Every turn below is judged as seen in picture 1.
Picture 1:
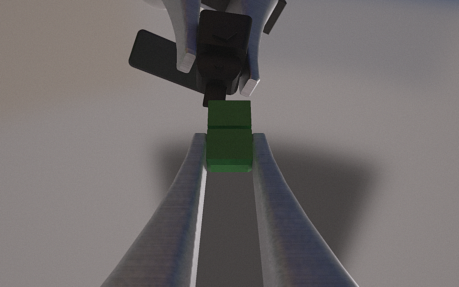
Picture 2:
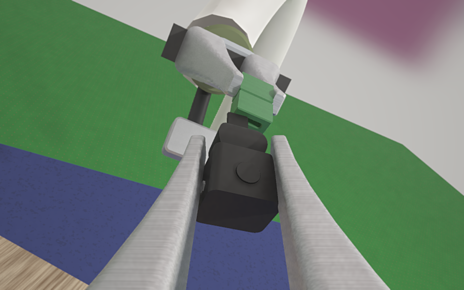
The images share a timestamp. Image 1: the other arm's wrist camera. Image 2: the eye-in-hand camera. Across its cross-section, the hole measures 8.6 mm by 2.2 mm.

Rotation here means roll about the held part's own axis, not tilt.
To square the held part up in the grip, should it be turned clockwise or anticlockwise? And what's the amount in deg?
20° clockwise
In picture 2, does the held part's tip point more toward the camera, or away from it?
away
